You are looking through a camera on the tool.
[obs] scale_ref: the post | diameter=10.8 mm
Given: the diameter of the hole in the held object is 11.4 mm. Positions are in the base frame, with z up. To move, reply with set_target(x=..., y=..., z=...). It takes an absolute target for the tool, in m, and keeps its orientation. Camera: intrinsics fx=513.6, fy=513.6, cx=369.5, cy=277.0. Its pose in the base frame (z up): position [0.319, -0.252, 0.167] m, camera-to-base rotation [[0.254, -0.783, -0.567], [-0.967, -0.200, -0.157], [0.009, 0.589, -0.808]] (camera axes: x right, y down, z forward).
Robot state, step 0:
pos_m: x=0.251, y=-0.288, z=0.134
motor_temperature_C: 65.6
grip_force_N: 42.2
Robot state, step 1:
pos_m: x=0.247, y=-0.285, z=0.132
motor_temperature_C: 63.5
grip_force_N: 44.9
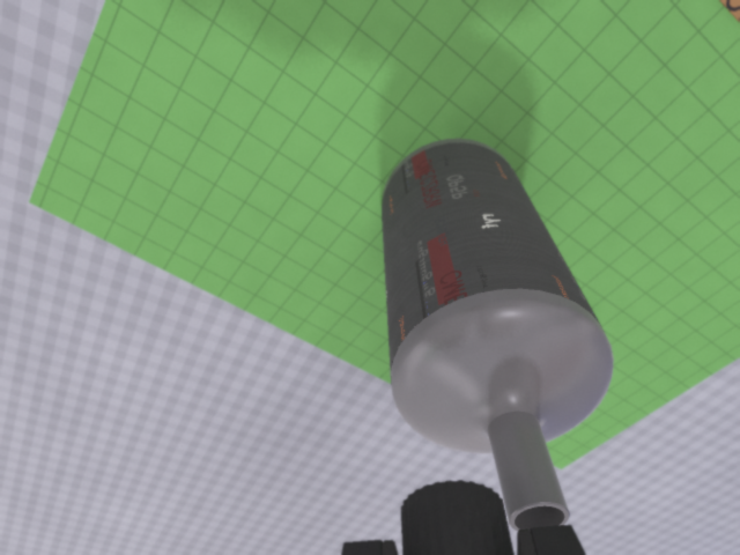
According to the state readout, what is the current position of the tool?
x=0.247, y=-0.285, z=0.132
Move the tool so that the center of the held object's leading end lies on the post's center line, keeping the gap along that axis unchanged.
set_target(x=0.241, y=-0.304, z=0.132)
